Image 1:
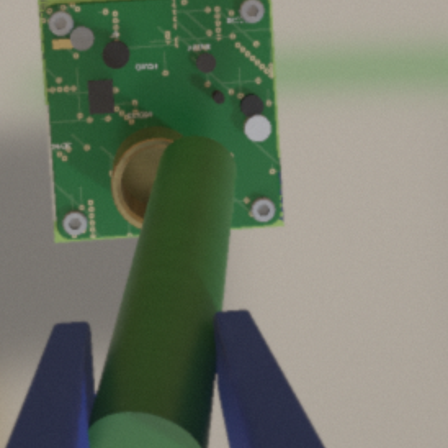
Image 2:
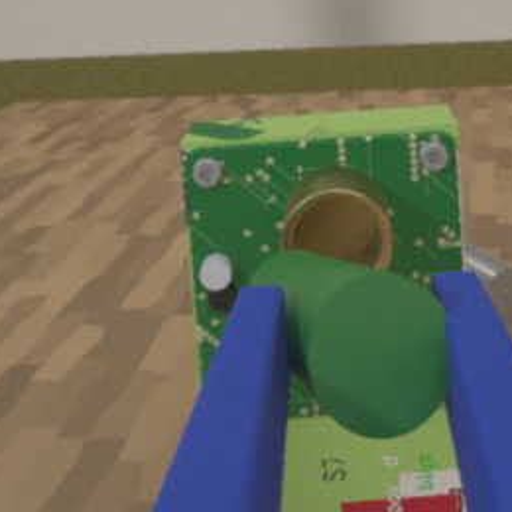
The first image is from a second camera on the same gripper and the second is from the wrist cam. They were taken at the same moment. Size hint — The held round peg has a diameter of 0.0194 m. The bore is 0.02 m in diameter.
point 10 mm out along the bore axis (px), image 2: [337, 264]

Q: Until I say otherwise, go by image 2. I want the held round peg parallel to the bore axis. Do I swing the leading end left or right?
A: right

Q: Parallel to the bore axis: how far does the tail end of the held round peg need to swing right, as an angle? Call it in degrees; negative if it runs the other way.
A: -10

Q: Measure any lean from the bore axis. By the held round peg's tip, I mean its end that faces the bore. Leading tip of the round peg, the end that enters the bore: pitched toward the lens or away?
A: Away
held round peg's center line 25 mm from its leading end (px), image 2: [312, 311]
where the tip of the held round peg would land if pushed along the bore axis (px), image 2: [294, 276]
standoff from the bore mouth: 11 mm
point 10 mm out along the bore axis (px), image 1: [160, 196]
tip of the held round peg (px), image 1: [197, 169]
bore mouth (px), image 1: [158, 185]
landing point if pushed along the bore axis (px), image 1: [193, 159]
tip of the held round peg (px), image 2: [292, 299]
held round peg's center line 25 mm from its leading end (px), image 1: [185, 234]
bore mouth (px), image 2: [337, 245]

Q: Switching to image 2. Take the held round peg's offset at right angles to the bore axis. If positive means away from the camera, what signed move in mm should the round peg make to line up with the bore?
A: -7 mm

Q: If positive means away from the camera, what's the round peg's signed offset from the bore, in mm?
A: +7 mm

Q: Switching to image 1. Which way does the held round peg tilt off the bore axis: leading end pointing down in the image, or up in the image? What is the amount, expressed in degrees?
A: 20° up
